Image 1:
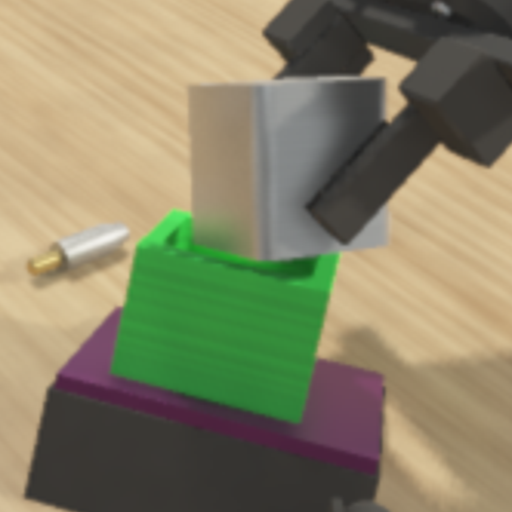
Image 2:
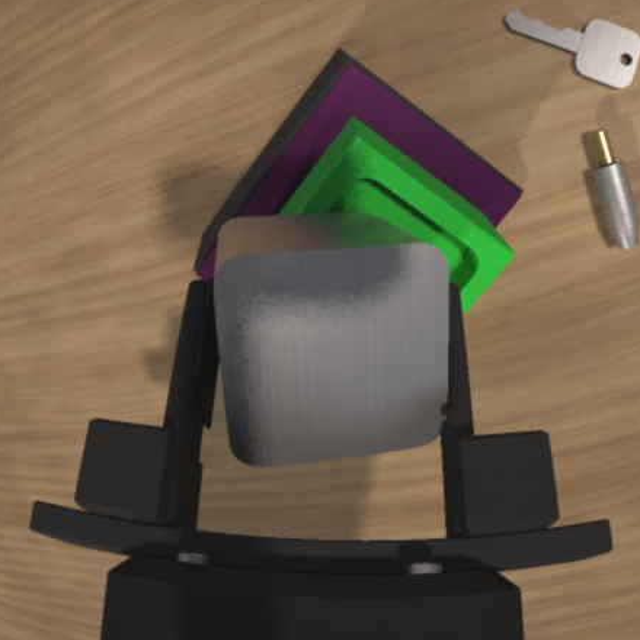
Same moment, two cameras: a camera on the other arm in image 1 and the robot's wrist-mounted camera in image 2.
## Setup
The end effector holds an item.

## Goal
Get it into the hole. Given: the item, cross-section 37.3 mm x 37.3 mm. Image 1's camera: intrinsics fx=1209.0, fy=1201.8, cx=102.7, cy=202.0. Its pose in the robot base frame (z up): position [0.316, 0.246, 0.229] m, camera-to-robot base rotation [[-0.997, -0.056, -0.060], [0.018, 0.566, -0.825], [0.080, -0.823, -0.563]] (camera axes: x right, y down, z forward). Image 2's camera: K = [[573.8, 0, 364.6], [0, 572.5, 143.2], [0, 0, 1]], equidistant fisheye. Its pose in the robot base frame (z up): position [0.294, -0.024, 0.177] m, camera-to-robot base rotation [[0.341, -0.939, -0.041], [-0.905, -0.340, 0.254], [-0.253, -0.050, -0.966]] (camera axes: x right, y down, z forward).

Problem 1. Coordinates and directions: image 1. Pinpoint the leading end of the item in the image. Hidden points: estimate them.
[288, 243]

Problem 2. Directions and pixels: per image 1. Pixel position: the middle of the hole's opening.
[244, 246]

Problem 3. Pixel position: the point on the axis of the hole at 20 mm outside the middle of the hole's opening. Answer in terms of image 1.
[261, 171]

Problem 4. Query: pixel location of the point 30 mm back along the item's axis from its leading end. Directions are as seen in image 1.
[285, 121]

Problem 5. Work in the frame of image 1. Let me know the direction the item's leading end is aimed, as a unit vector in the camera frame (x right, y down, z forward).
[0.05, 0.99, 0.12]

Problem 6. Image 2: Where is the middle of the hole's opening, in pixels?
[376, 277]

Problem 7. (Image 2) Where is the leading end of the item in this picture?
[304, 295]

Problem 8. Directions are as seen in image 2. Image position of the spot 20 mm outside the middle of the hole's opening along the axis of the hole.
[383, 317]

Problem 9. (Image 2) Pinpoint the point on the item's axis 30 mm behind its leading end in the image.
[327, 341]

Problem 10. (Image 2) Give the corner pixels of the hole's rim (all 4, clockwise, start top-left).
[361, 168], [487, 259], [390, 370], [265, 292]

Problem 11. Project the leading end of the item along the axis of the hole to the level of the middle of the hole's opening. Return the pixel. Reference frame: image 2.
[306, 284]

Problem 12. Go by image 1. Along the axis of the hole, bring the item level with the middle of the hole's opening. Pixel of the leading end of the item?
[283, 267]

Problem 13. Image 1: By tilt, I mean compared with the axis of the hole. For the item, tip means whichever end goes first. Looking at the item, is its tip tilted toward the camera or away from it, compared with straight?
toward

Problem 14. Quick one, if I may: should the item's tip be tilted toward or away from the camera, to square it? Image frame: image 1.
Away

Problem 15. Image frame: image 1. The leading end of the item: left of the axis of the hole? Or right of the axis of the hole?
right

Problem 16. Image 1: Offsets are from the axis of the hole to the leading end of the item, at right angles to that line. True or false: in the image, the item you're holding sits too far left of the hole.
False

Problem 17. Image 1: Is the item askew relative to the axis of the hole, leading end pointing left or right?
right

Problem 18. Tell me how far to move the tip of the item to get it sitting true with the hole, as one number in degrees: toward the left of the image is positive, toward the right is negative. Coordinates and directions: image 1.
14°

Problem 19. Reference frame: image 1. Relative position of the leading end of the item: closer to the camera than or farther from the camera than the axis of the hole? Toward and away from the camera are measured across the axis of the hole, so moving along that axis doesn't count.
closer

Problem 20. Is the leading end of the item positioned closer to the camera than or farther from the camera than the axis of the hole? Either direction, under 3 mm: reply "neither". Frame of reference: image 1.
closer
